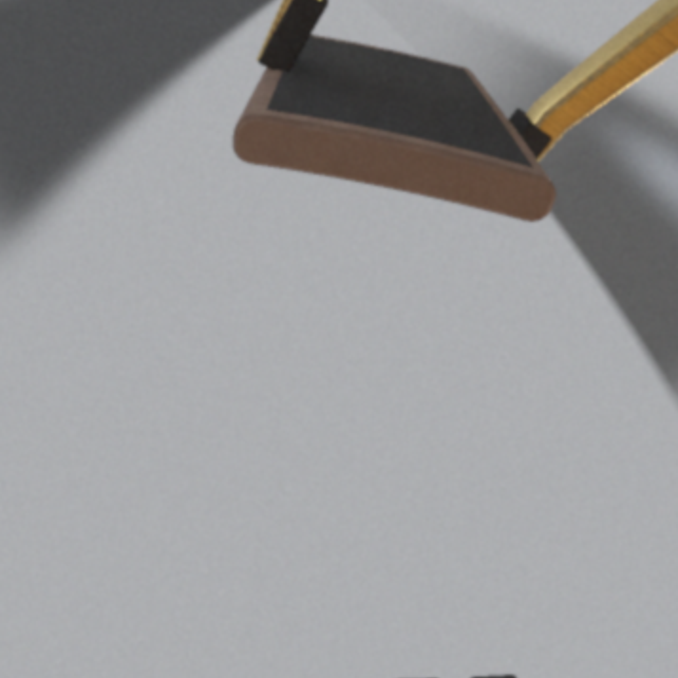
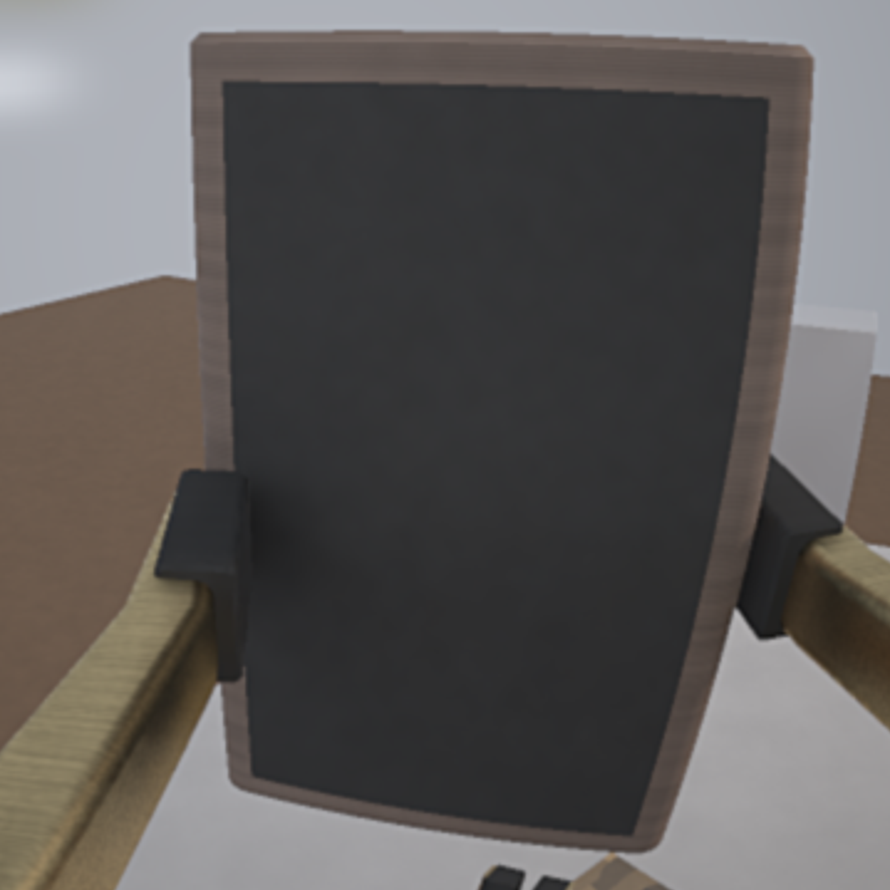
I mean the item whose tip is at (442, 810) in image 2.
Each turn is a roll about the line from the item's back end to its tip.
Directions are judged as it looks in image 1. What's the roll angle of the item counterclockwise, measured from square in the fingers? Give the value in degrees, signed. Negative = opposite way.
17.8

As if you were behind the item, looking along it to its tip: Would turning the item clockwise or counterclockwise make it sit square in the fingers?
Counterclockwise

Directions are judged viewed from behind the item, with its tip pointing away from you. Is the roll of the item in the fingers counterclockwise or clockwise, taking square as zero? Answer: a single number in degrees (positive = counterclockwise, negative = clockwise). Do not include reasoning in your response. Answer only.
-17.8
